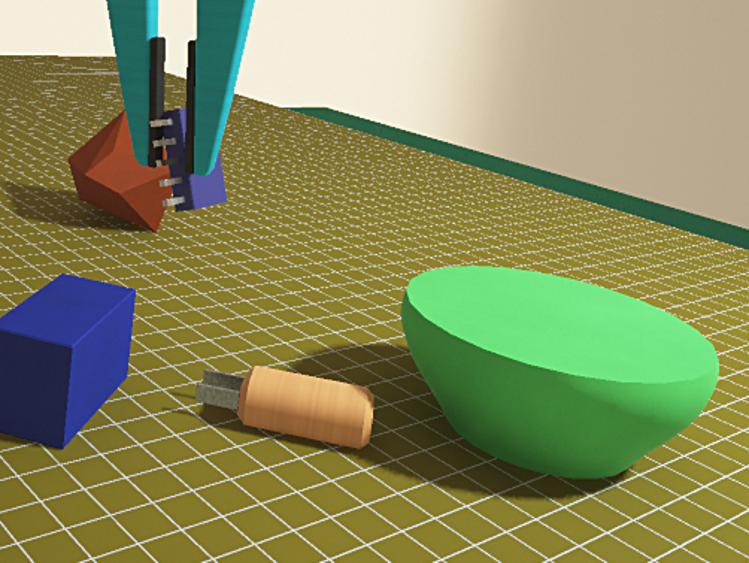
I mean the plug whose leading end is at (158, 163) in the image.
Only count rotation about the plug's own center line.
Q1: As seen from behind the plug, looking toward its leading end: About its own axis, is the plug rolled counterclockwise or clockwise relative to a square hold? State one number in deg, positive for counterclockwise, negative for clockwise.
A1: -16

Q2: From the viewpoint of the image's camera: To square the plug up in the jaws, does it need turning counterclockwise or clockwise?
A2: clockwise
